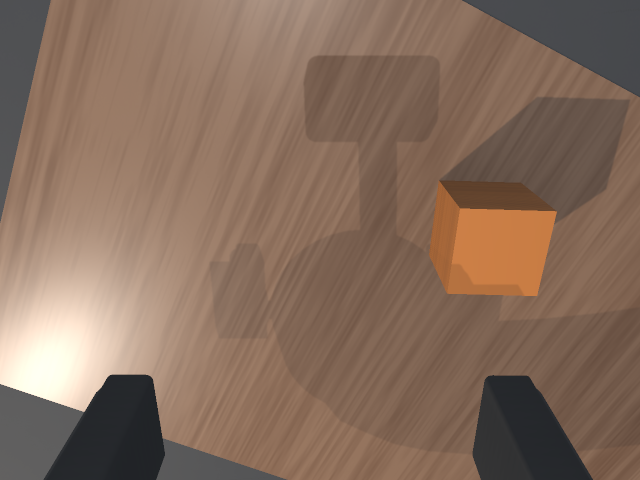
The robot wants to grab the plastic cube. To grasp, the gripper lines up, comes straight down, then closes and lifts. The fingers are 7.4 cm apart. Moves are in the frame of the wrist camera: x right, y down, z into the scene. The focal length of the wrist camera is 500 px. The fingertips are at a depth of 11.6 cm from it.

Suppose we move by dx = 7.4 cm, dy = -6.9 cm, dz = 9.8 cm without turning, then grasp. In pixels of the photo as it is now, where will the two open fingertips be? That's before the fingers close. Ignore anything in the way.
(404, 175) and (577, 176)

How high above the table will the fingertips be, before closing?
1.7 cm

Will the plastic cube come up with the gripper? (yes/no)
yes
